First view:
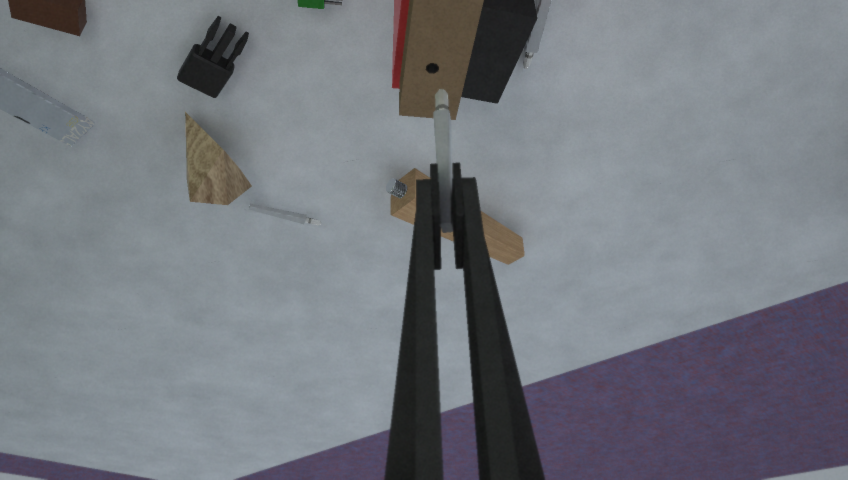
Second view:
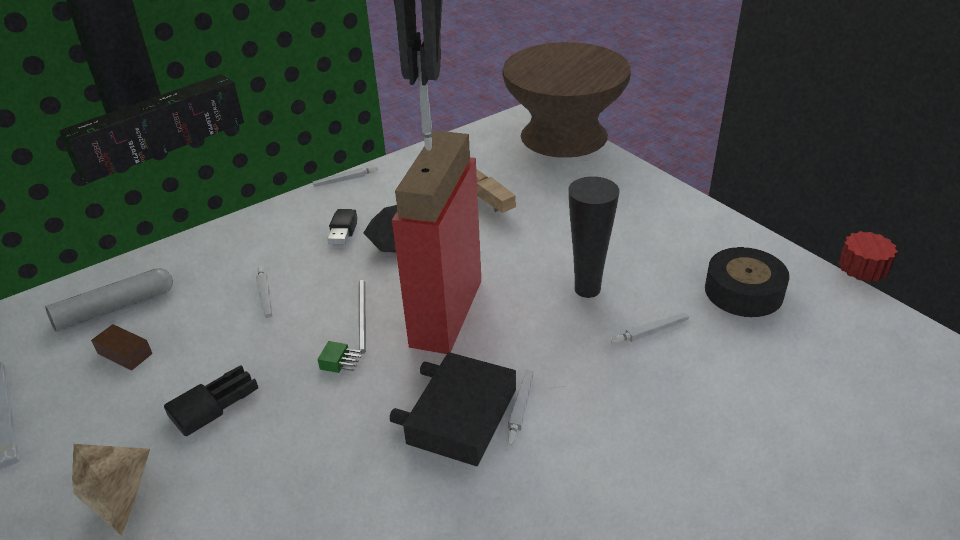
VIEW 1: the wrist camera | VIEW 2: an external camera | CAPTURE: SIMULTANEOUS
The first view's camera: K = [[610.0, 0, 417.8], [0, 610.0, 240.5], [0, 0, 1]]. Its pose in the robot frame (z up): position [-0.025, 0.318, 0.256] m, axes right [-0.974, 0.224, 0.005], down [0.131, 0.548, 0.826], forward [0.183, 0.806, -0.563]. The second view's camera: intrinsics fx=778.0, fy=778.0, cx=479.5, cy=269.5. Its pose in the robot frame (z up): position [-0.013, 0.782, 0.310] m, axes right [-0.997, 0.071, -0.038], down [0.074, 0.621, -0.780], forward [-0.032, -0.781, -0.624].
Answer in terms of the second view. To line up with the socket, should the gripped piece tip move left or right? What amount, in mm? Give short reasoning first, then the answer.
Leading end at (428, 149), socket at (425, 170)
Gap along the axis ≈ 11.6 mm
Pushed straight in, it lands at (430, 169)
Its miss has a component of 5.3 px right
Scale that way ≈ 1.98 px/mm
Offset = 5.3 / 1.98 = 2.7 mm
Answer: 2.7 mm left
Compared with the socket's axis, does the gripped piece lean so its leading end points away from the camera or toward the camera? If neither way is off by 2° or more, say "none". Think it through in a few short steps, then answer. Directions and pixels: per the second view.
Leading end at (428, 149)
50 mm back along its center line: (420, 53)
If it were straight, that would be at (420, 53)
The difference has a component of 0.0 px toward the camera
At about 0.88 px/mm, that's 0.0 / 0.88 = 0.0 mm
Its rear end leans asin(0.0 / 50) = 0° that way
Answer: none
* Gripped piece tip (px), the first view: (441, 91)
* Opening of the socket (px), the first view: (432, 68)
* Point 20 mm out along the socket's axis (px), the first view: (433, 113)
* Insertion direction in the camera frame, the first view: [-0.01, -0.83, 0.56]
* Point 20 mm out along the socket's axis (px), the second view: (422, 135)
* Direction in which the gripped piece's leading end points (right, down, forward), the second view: [0.04, 0.78, 0.62]
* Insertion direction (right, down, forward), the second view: [0.04, 0.78, 0.62]
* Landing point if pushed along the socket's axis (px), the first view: (440, 65)
